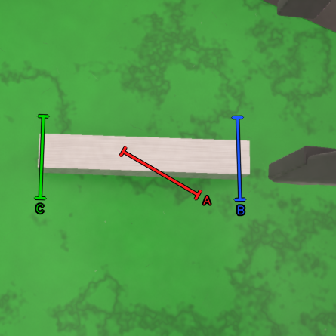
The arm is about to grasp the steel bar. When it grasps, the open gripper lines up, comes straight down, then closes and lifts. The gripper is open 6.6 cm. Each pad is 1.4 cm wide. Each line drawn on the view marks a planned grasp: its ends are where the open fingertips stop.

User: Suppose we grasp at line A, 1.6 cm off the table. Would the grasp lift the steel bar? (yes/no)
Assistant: no
